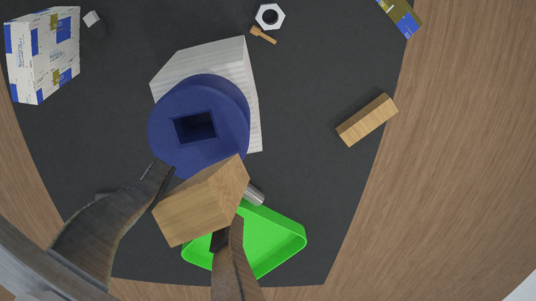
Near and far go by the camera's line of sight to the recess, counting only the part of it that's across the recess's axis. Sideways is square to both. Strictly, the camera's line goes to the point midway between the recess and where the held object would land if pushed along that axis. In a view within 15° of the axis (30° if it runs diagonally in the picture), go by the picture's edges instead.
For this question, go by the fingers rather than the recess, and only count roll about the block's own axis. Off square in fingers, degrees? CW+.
+25°

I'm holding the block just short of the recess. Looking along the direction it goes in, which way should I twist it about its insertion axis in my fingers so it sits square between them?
Counterclockwise

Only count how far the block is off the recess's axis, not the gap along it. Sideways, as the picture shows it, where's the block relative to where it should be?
Too far right

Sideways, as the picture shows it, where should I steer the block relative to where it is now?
Further left

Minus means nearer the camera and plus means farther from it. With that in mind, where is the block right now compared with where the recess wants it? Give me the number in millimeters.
+13.7 mm

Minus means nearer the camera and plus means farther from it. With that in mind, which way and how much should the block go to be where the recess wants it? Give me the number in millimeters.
-13.7 mm

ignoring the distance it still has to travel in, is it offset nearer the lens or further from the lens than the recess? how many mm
further from the lens, 13.7 mm

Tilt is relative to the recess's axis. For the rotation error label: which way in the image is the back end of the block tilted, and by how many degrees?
Left, 10°

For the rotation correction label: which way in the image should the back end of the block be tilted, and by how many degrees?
Right, 10°

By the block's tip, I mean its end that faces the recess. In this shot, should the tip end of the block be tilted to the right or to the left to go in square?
It should be tilted to the left.

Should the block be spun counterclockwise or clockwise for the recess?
Clockwise

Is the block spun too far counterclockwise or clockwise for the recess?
Counterclockwise

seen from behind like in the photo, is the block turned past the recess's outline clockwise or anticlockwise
anticlockwise

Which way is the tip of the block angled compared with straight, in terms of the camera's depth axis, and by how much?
Away from the camera, 18°
